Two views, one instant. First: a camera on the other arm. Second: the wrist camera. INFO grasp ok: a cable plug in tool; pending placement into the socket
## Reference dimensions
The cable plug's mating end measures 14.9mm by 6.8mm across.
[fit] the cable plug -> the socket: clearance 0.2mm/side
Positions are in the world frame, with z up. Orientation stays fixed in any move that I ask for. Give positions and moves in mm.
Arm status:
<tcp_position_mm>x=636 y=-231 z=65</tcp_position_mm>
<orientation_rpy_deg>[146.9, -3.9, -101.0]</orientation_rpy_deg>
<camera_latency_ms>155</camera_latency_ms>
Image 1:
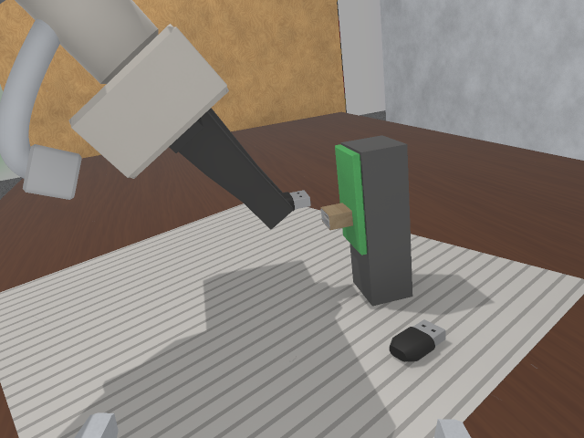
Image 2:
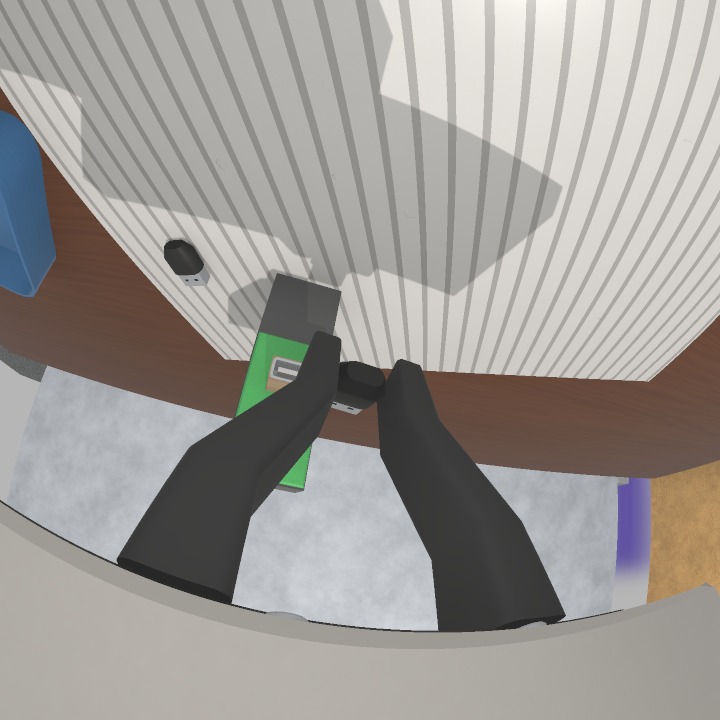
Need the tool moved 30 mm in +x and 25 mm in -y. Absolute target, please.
x=666 y=-256 z=65
